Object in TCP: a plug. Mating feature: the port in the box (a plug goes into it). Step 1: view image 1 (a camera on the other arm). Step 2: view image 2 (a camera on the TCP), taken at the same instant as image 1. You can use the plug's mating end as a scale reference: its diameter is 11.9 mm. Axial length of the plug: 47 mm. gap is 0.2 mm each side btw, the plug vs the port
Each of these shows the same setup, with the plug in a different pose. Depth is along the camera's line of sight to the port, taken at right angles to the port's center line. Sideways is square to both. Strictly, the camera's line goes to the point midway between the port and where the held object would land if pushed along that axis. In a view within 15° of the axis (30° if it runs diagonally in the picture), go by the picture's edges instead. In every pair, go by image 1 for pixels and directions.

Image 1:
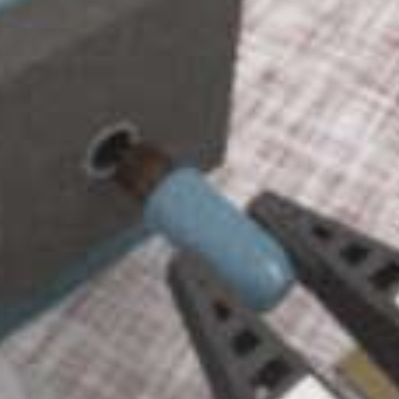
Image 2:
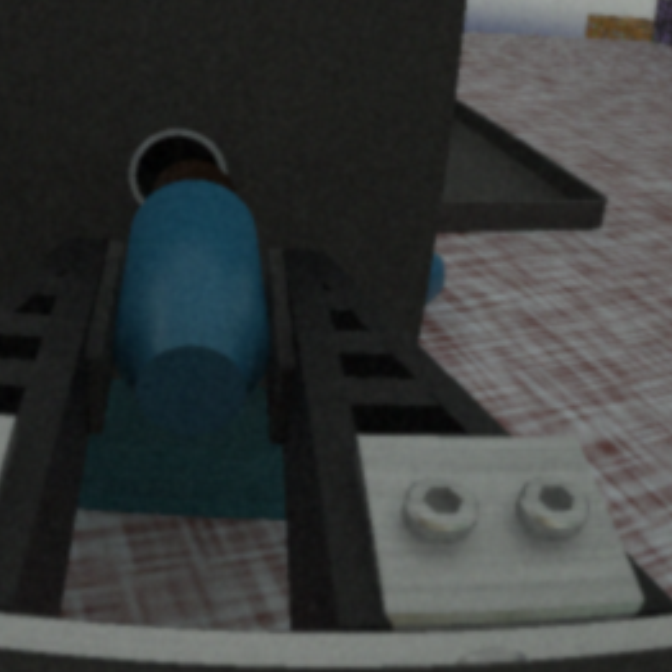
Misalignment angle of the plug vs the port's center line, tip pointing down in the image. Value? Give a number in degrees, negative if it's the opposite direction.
0

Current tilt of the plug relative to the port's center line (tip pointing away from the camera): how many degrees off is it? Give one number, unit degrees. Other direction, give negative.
-3

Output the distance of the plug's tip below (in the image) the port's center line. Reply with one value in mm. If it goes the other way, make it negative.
-1.3
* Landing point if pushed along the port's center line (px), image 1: [119, 149]
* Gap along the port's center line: 3.0 mm

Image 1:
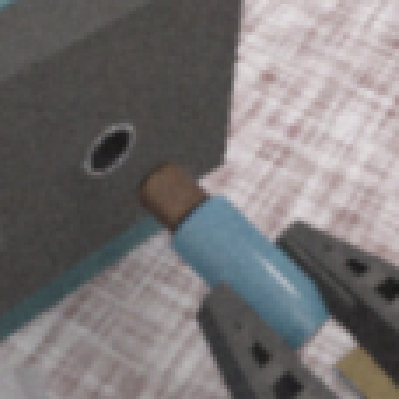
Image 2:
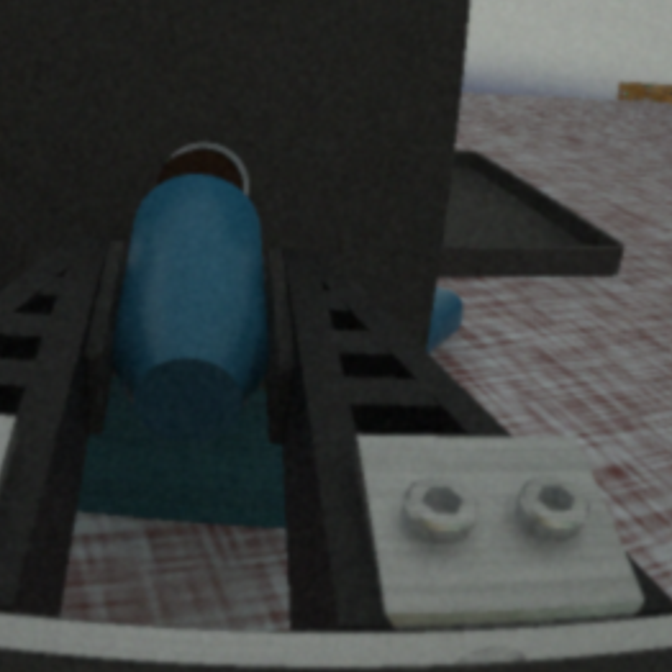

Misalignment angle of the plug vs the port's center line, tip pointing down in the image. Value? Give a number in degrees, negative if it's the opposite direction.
-3

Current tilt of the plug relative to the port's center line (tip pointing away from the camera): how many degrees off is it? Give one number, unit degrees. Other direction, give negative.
-10

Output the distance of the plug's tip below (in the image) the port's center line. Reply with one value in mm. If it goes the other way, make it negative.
-1.9
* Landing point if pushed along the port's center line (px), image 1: [110, 137]
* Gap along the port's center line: 14.3 mm

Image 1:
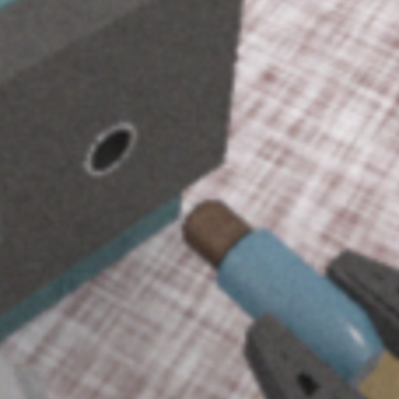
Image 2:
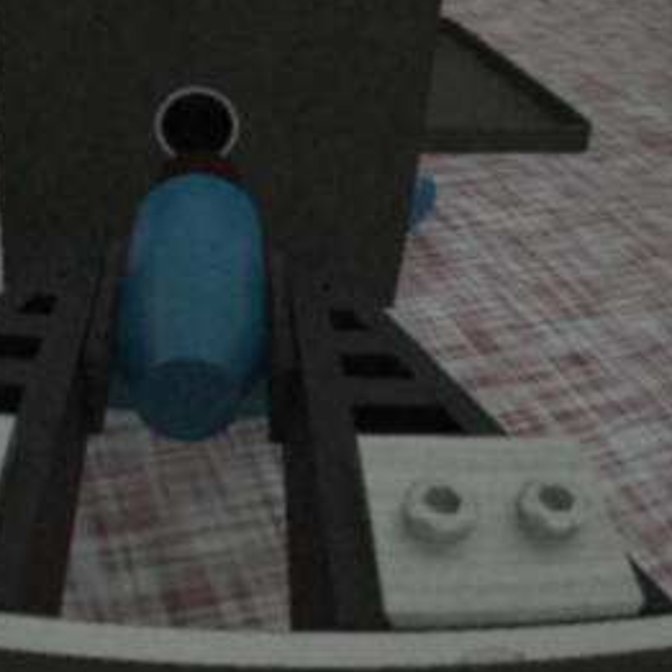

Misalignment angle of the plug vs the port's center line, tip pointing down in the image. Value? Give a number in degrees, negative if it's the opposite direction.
0

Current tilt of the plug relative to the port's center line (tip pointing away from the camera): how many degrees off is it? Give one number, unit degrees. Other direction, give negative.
0

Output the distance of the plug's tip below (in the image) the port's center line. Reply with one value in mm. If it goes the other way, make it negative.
-2.0
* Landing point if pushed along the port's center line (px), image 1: [113, 140]
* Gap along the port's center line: 27.3 mm
